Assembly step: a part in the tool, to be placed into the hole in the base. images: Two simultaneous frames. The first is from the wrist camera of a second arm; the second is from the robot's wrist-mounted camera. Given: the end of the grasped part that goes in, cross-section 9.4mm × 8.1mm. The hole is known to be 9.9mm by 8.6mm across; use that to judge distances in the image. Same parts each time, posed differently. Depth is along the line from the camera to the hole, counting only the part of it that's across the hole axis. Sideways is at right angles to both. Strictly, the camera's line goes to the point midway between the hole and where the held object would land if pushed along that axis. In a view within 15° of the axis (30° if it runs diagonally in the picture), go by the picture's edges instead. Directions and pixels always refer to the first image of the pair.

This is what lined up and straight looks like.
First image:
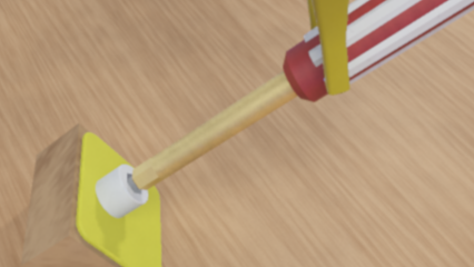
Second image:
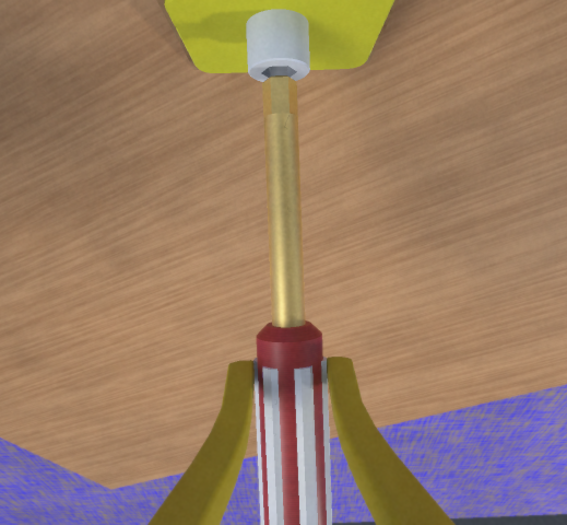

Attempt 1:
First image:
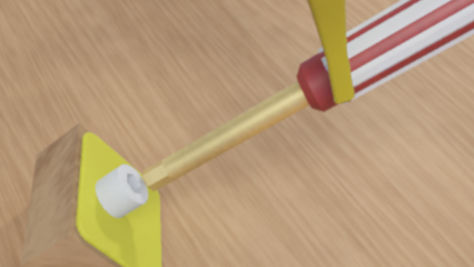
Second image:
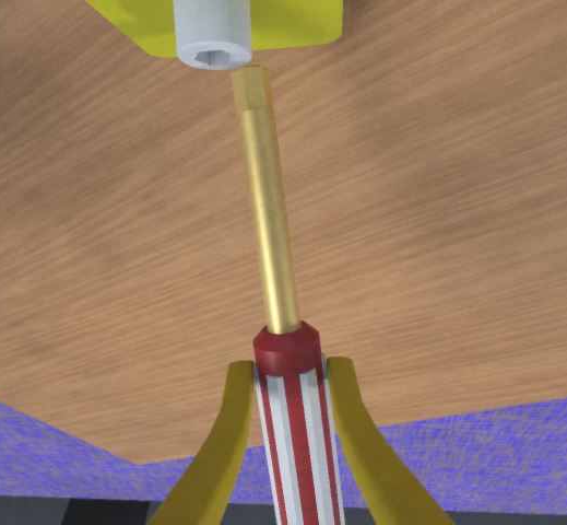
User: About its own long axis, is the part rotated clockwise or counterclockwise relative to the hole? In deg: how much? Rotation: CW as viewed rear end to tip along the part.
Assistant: clockwise, 17°
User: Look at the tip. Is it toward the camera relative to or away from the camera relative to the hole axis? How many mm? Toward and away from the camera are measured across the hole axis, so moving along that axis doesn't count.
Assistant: away, 9 mm
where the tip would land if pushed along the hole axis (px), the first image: (146, 182)
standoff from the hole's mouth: 1 mm

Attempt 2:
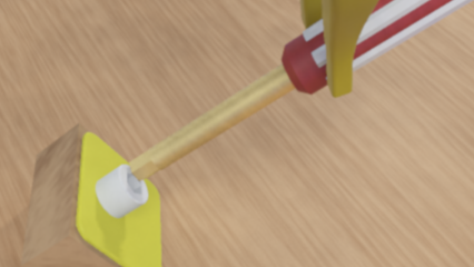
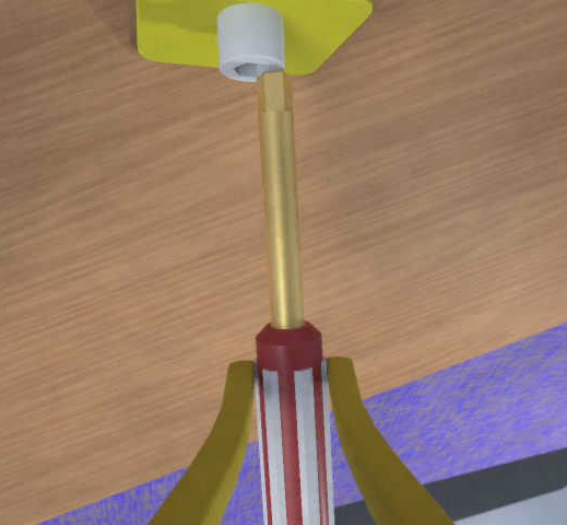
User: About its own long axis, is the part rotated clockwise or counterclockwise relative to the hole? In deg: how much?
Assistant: counterclockwise, 18°
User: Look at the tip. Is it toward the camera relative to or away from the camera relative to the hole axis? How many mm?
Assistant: away, 4 mm
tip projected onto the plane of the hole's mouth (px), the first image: (133, 173)
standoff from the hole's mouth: 1 mm

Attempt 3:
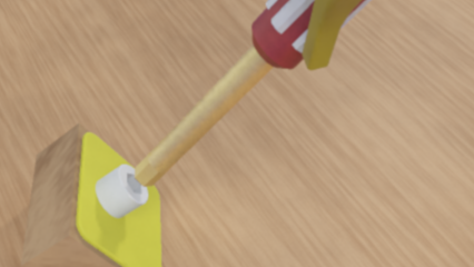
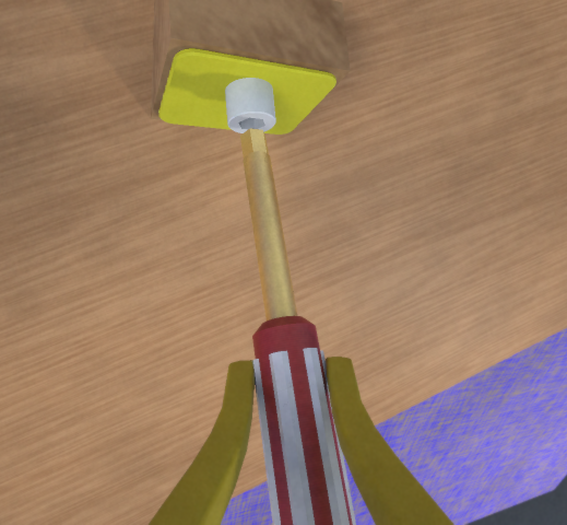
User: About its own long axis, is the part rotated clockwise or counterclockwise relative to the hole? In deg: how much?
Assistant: counterclockwise, 2°
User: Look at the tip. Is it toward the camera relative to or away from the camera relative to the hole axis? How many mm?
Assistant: 0 mm
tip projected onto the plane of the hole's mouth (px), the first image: (134, 183)
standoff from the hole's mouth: 4 mm
